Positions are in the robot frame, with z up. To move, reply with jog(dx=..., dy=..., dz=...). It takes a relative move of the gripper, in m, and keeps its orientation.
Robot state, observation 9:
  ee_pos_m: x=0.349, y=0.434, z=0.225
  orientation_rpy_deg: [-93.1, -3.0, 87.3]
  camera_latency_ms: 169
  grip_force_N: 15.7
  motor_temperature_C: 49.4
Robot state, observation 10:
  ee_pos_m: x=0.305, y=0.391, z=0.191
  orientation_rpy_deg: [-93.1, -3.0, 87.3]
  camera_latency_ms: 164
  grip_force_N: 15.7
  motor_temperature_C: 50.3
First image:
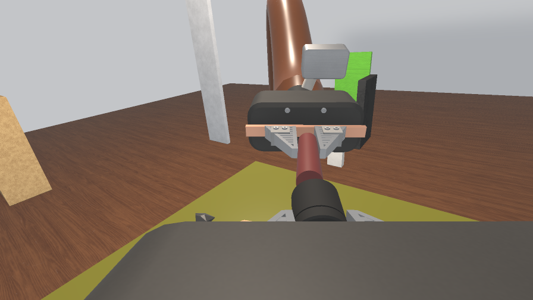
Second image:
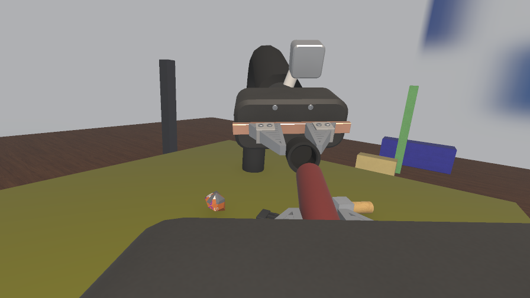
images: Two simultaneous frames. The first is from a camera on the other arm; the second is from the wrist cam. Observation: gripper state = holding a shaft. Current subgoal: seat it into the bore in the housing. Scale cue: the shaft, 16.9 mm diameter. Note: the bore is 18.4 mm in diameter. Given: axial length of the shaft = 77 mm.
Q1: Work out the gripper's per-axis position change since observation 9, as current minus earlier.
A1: x=-0.044, y=-0.043, z=-0.034
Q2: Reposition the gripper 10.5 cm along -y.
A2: jog(dx=0.000, dy=-0.105, dz=0.000)
